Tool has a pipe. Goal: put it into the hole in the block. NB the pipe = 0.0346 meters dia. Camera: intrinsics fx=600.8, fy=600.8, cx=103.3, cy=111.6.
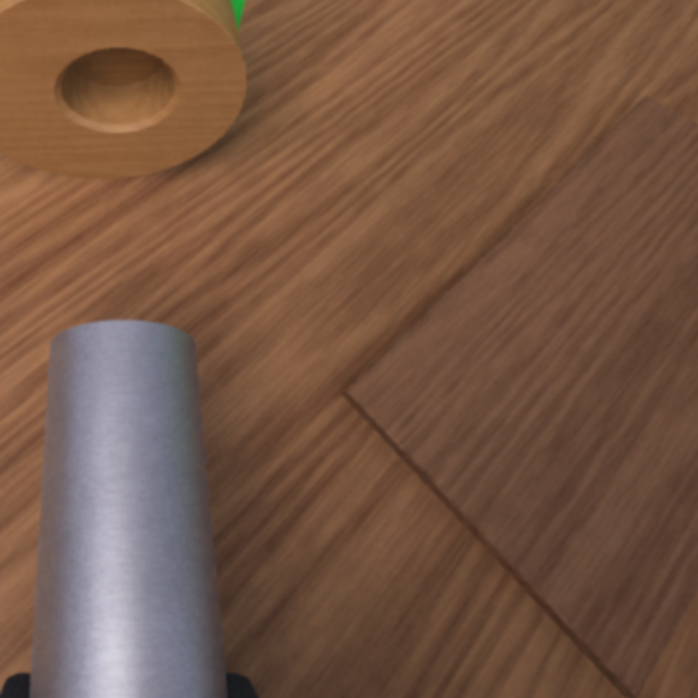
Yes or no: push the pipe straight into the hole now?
Yes. It's lined up and straight, so push it straight in.
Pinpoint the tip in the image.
[122, 347]
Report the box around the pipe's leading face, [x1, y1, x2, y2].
[50, 320, 194, 369]
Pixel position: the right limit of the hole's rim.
[174, 92]
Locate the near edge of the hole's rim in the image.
[116, 52]
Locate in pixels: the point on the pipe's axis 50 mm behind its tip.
[126, 621]
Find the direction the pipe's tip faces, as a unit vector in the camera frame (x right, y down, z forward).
[0.00, -0.77, 0.64]
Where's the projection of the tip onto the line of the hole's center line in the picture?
[122, 346]
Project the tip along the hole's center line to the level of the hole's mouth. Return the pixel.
[117, 94]
